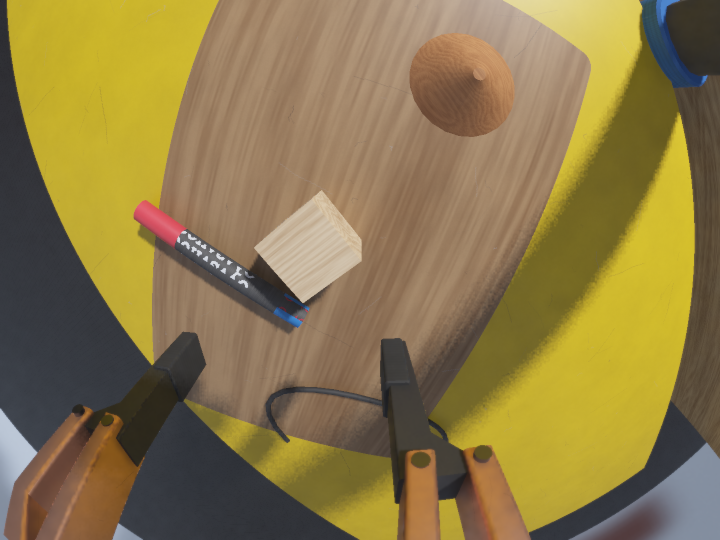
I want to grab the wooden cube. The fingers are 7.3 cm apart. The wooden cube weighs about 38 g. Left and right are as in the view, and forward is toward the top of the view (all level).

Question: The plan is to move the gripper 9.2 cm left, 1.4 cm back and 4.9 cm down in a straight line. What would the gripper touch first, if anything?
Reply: Nothing
